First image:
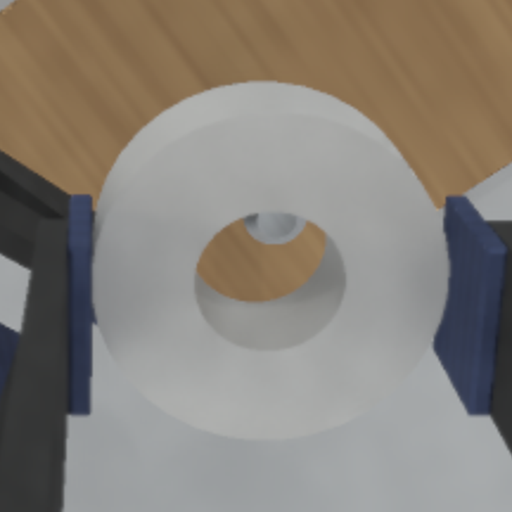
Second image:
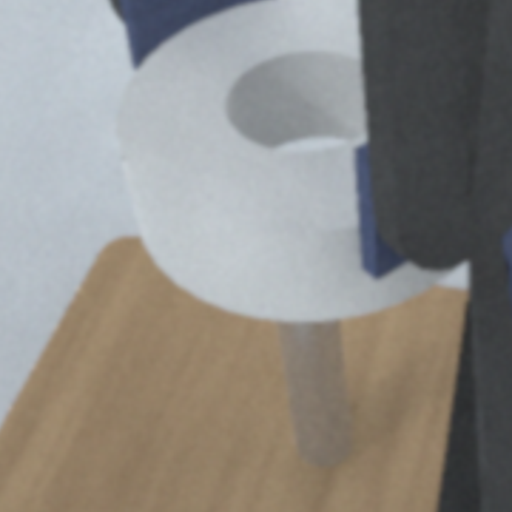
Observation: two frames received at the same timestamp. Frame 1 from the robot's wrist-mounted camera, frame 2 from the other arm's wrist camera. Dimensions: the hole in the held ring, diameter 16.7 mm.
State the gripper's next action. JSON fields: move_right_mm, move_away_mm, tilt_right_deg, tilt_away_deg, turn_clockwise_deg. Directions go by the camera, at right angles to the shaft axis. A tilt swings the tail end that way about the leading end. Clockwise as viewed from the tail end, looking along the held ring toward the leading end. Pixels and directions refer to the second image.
{"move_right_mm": -2.6, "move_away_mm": 1.6, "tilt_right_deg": 0, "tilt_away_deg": 0, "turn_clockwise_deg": 0}
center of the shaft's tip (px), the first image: (277, 219)
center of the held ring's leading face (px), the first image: (256, 238)
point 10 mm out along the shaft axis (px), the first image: (289, 253)
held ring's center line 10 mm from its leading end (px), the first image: (267, 274)
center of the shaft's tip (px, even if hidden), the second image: (293, 198)
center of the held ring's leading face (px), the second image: (315, 187)
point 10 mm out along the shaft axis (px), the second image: (285, 128)
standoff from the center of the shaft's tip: 0.27 cm
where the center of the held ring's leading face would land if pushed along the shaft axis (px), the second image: (317, 205)
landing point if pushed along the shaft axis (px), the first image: (254, 229)

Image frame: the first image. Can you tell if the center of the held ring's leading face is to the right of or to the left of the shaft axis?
left

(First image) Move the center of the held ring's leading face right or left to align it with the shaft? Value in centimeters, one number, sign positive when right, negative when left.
0.30
